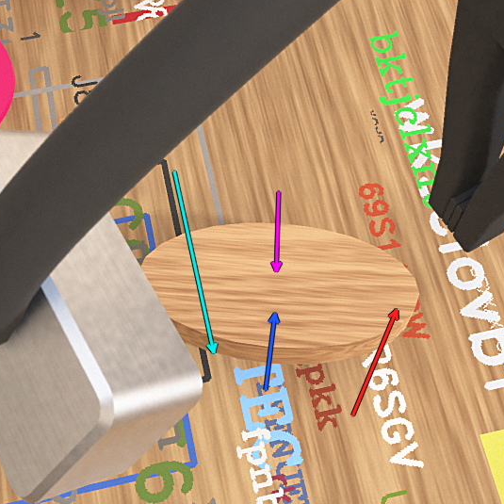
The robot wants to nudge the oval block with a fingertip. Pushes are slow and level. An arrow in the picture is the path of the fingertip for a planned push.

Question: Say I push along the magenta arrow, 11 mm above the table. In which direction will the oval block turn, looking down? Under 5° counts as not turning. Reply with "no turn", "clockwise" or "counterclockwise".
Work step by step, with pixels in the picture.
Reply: The push goes from (278, 192) to (276, 270).
In the picture, it goes mostly down.
The center of mass is at (277, 293).
The push's line passes through the center of mass.
Pushing down, through the center of mass, slides it with almost no turn.
Answer: no turn
